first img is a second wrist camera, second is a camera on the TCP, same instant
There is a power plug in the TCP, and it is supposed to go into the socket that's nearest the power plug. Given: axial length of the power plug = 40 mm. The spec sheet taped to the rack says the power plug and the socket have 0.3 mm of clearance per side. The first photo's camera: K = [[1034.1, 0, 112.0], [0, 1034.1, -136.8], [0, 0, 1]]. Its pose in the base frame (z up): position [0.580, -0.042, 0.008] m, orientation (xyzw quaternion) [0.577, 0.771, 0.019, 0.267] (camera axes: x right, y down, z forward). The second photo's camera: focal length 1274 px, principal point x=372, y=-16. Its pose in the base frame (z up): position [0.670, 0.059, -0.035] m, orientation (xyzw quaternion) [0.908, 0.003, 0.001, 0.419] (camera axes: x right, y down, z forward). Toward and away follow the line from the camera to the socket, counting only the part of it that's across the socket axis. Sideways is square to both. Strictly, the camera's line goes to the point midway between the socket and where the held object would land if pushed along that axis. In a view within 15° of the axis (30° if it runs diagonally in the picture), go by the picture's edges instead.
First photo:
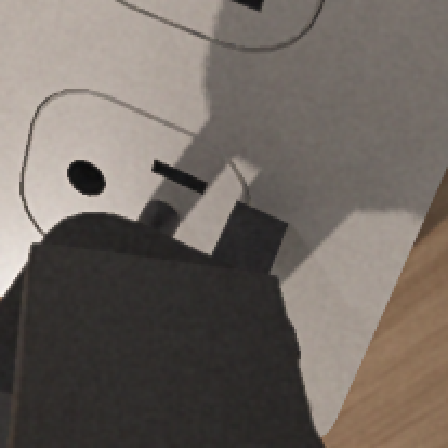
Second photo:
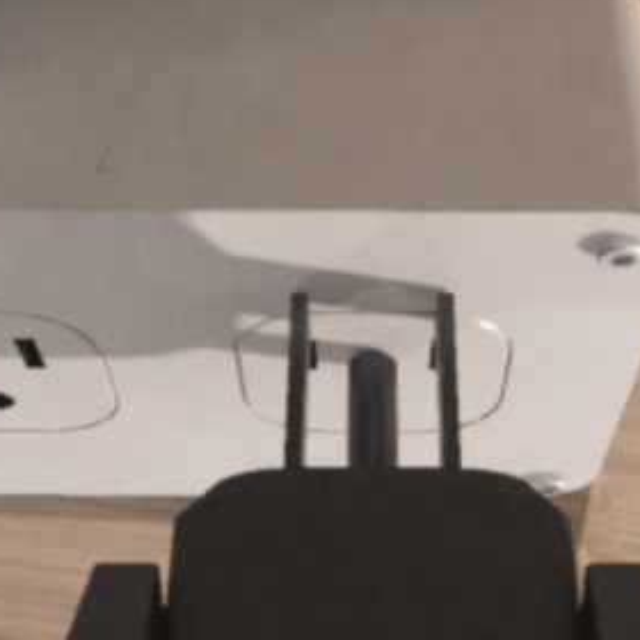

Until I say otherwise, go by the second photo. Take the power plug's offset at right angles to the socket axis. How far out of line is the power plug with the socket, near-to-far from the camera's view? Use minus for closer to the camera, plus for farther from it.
-10.4 mm
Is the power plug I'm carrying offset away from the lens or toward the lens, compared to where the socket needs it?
It's offset toward the lens.
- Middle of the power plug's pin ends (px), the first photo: x=207, y=235
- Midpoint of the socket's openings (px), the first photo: x=129, y=198
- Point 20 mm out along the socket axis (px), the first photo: x=57, y=314
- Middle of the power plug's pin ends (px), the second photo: x=372, y=331
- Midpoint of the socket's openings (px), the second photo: x=373, y=377
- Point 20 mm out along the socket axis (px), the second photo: x=373, y=595
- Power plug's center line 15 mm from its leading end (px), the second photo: x=372, y=498
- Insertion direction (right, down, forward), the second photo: [0.00, -0.76, 0.65]
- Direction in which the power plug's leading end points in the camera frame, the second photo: [0.00, -0.76, 0.65]
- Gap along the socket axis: 0.1 mm
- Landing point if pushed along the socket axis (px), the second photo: x=372, y=330
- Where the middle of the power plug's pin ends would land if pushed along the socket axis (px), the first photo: x=208, y=234
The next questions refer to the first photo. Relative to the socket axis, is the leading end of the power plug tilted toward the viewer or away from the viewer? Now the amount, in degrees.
0°
